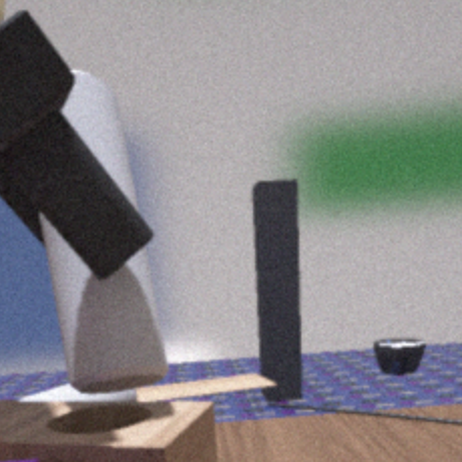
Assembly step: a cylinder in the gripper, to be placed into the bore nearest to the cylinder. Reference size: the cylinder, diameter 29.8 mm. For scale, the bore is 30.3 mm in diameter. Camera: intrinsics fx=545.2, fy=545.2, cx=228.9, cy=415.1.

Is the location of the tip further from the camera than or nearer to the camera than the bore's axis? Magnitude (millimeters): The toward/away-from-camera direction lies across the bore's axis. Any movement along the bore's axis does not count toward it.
Hard to tell from this view: somewhere between 0.0 mm and 10.0 mm further. I'd look again from closer, or from another side.
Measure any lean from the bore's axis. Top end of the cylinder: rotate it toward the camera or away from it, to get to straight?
Toward
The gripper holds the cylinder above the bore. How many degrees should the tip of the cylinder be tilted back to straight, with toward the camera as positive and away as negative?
-21.6°
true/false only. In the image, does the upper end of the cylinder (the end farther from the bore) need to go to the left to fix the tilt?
false
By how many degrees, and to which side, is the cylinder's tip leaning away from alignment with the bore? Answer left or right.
3.2 degrees, right
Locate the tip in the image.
(121, 384)
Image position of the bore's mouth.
(100, 418)
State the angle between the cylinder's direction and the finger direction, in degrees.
41.3°
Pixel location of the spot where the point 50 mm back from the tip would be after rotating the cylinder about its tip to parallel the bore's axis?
(101, 208)
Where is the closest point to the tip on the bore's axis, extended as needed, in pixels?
(96, 390)
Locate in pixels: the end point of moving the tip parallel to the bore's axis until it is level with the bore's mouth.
(124, 411)
